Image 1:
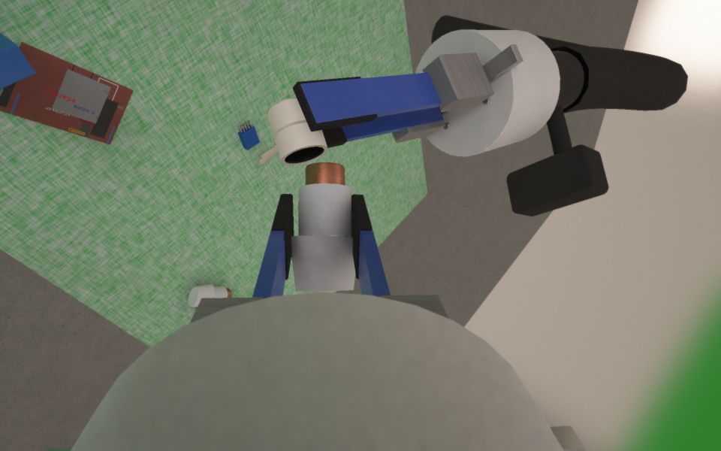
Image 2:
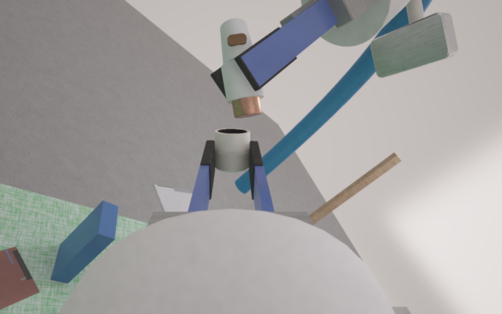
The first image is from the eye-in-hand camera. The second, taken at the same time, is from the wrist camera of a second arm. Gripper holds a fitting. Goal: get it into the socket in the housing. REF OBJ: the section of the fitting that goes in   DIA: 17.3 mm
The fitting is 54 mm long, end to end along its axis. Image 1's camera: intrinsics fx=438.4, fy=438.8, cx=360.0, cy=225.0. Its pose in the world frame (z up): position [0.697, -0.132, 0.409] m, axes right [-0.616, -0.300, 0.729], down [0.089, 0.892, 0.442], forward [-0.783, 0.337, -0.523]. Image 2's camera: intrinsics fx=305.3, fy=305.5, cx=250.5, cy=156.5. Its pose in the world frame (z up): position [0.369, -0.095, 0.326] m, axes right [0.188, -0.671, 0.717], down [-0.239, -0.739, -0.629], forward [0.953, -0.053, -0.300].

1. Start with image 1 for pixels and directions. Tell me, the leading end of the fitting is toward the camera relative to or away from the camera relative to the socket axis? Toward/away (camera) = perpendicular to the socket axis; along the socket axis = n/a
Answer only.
Toward
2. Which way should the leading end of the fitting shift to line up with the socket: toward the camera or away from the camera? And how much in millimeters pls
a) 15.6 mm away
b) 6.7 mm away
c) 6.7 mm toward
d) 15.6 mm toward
b
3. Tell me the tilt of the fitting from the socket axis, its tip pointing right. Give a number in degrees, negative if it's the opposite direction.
16.7
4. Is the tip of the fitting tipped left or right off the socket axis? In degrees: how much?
16.7° right
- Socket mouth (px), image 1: (304, 155)
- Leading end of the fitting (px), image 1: (325, 167)
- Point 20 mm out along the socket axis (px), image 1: (317, 196)
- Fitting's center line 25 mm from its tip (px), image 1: (325, 223)
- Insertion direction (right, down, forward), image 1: [-0.30, -0.95, 0.13]
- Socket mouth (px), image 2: (232, 131)
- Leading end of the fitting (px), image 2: (248, 115)
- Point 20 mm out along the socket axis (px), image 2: (232, 98)
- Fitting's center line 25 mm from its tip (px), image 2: (241, 75)
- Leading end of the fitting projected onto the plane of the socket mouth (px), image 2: (247, 131)
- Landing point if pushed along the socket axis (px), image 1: (318, 146)
